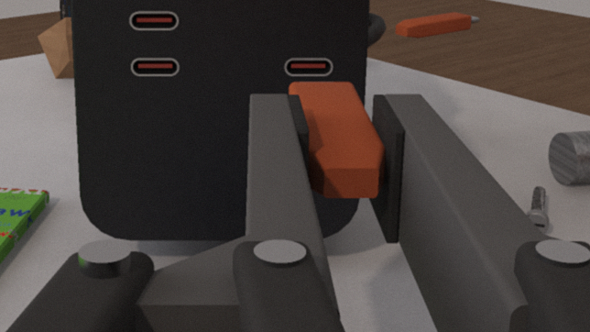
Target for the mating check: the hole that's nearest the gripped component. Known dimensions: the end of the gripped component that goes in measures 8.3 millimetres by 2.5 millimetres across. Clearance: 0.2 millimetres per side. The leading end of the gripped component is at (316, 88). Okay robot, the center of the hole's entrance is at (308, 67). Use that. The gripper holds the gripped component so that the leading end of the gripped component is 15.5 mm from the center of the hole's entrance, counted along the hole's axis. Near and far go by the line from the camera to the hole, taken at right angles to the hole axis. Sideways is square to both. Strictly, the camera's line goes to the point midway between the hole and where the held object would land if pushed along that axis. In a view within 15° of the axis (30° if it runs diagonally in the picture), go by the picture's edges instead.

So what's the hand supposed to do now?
It's lined up and straight, so slide it straight in.
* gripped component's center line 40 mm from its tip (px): (345, 168)
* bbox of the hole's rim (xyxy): [286, 59, 330, 74]
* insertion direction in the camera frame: [0.00, -0.30, 0.95]
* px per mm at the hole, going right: 5.2
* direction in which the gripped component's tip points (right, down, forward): [0.00, -0.30, 0.95]
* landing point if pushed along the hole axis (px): (308, 66)
